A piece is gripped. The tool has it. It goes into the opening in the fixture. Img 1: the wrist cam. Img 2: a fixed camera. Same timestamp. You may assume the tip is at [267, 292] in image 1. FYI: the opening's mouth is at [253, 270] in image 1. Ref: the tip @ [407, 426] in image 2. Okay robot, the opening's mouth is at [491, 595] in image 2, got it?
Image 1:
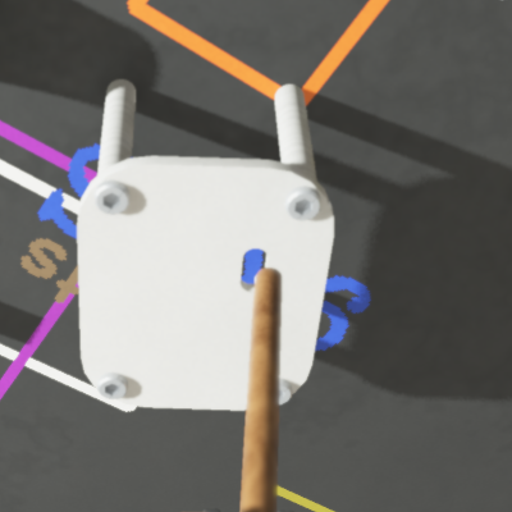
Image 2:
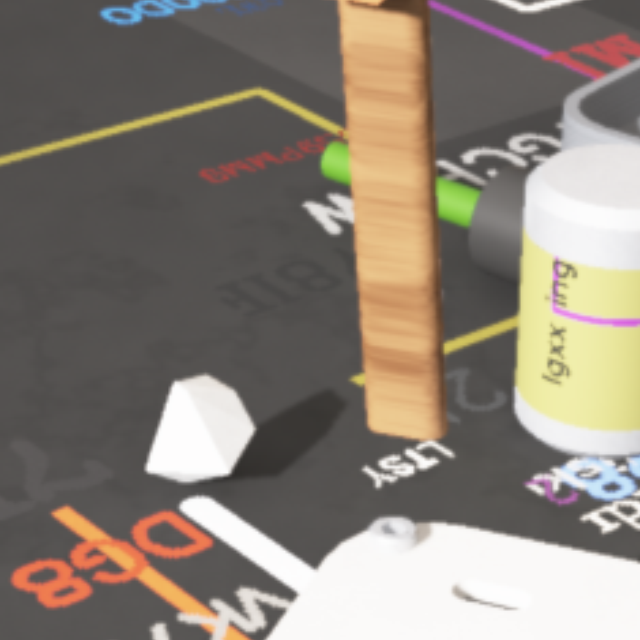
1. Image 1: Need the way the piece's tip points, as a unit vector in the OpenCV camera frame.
[0.11, -0.68, 0.73]

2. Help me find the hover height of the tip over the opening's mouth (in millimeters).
18.2 mm

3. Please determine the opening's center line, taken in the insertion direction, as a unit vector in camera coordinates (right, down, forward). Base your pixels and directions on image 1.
[0.03, -0.71, 0.70]

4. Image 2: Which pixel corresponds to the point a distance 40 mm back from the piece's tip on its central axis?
[387, 56]

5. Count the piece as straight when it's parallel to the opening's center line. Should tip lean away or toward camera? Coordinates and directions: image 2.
toward

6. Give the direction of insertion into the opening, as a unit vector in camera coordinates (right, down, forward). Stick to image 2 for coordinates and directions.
[-0.06, 0.82, 0.58]

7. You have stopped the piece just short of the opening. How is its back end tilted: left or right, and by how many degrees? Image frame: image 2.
Left, 3°

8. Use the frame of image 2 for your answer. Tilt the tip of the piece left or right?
Left

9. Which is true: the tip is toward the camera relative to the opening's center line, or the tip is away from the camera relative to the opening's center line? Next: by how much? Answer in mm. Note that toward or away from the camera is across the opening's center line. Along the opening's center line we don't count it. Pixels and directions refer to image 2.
Away, 3.3 mm

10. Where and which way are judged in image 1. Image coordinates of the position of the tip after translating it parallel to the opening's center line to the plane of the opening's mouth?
[261, 219]

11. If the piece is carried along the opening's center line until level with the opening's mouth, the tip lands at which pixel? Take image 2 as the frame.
[405, 575]

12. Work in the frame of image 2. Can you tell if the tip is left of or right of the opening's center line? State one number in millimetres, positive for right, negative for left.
-9.2

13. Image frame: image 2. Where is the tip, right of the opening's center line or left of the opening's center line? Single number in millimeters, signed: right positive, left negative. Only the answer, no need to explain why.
-9.2

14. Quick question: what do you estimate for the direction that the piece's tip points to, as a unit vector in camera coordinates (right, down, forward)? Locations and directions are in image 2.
[0.00, 0.78, 0.63]

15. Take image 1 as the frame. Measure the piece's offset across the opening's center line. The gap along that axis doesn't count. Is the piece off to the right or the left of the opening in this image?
The right

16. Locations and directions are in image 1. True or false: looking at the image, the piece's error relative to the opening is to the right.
True
